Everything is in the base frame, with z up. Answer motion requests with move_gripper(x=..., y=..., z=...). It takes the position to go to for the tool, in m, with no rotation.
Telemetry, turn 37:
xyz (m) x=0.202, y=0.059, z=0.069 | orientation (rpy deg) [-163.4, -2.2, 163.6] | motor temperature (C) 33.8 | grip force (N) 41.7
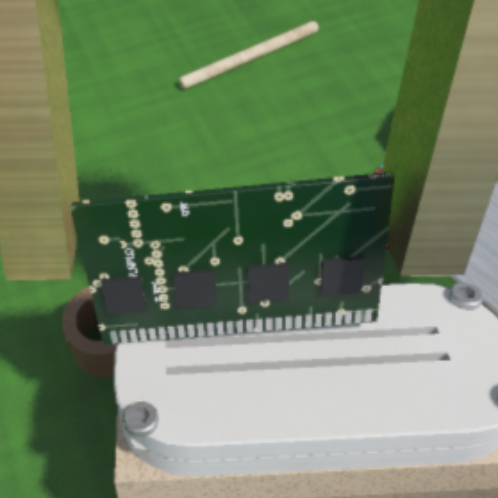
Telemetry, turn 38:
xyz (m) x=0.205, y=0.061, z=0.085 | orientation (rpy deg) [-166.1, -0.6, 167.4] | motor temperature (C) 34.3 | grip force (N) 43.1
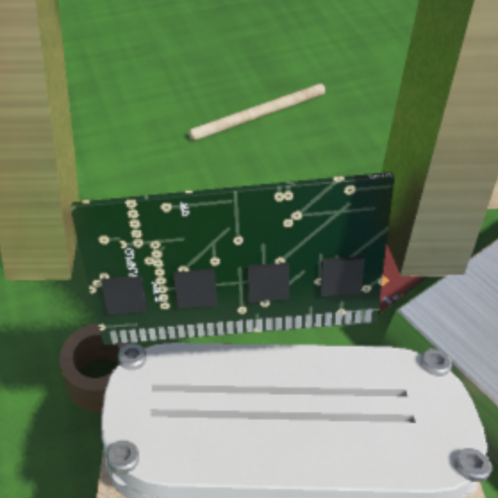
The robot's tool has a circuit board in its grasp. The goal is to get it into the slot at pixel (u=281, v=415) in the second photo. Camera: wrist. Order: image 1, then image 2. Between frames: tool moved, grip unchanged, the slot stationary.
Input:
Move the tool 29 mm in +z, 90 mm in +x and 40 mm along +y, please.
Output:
move_gripper(x=0.295, y=0.101, z=0.114)
